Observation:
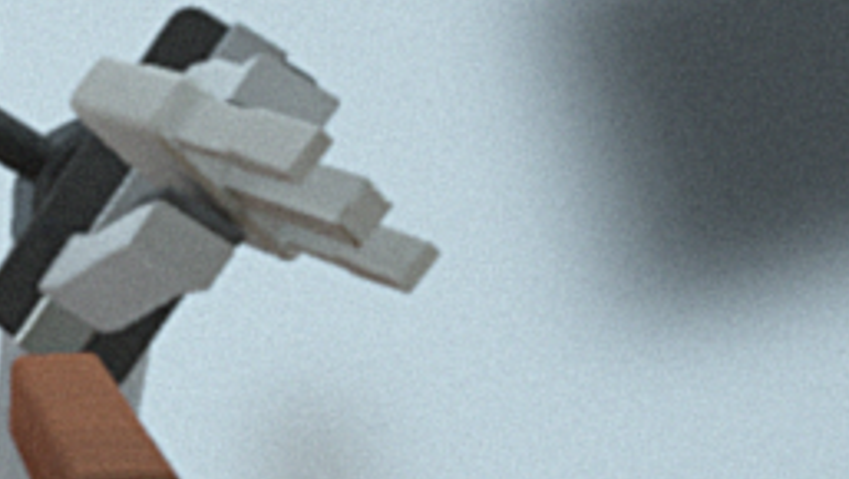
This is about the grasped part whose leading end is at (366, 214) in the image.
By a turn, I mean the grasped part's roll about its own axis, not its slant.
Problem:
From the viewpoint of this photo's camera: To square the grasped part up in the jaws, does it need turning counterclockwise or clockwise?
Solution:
Counterclockwise
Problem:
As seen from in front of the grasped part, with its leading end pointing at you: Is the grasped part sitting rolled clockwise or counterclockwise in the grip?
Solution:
Clockwise
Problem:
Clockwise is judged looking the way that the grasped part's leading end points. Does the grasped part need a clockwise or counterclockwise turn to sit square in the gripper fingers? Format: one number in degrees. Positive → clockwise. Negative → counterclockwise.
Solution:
5
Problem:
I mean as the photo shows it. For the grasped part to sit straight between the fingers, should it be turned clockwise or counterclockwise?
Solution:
Counterclockwise
